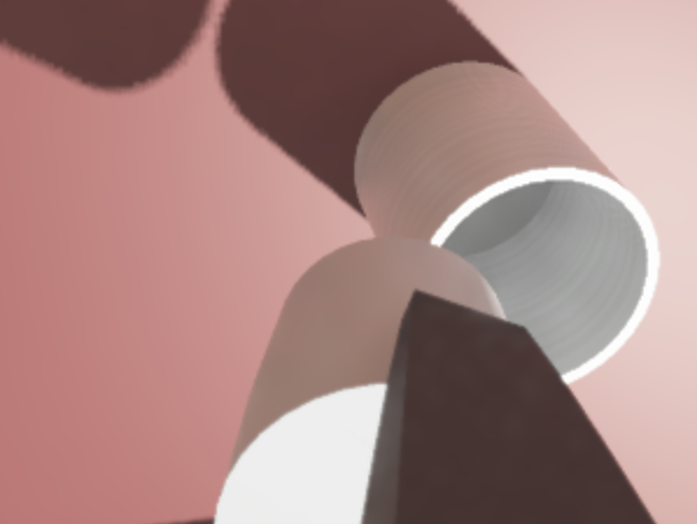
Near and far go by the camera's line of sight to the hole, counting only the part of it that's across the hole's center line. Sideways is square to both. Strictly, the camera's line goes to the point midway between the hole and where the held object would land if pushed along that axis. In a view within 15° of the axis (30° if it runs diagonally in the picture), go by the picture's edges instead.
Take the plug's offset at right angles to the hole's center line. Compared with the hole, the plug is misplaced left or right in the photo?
Left
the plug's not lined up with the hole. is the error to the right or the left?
to the left
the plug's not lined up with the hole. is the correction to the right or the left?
to the right
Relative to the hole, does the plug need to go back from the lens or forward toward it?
Back from the lens, 11.4 mm.
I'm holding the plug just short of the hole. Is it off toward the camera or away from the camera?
It's off toward the camera.
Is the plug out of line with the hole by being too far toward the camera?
Yes
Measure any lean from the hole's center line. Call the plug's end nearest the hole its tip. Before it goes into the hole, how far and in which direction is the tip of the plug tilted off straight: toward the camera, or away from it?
10° away from the camera
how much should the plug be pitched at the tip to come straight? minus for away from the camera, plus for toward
+10°
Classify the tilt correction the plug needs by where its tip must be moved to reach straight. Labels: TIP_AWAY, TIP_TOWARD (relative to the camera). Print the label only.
TIP_TOWARD
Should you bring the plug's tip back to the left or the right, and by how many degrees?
The left, 10°
